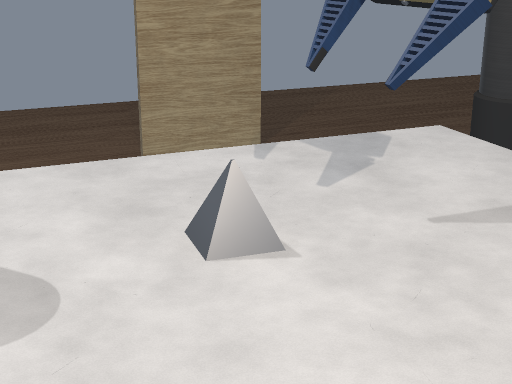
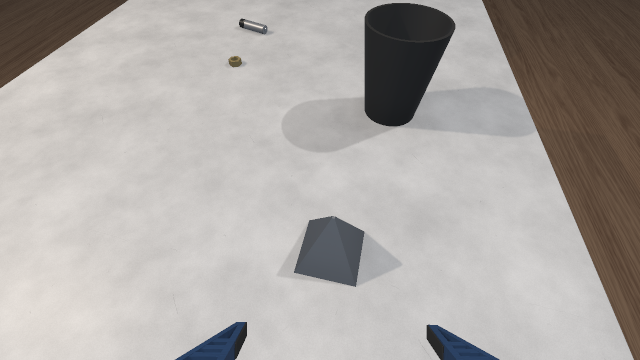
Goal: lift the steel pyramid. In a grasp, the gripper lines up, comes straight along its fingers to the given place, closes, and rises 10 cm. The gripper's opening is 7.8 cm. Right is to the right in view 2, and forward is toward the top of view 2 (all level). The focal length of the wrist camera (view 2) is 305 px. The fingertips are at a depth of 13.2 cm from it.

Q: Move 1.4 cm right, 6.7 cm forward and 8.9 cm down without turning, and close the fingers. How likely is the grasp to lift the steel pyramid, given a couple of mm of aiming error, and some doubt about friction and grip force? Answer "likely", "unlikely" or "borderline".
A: borderline
